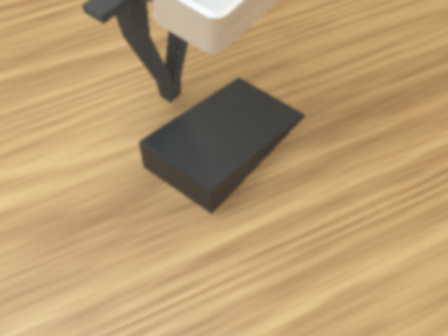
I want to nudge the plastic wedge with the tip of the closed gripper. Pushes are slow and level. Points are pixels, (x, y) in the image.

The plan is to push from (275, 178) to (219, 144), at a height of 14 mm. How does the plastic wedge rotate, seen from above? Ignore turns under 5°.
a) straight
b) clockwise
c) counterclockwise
a
